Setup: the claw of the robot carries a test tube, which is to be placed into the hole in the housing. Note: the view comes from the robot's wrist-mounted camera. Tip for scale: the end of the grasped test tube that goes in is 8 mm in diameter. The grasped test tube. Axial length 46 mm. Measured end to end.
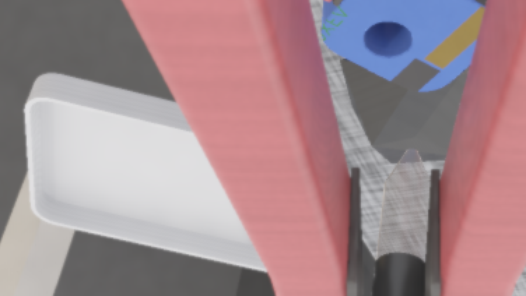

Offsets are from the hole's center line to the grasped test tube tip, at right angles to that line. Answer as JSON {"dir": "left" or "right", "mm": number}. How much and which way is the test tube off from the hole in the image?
{"dir": "right", "mm": 4.4}
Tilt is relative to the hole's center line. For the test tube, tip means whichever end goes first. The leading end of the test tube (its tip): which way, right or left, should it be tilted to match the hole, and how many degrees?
Left, 4°
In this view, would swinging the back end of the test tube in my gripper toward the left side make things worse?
Yes
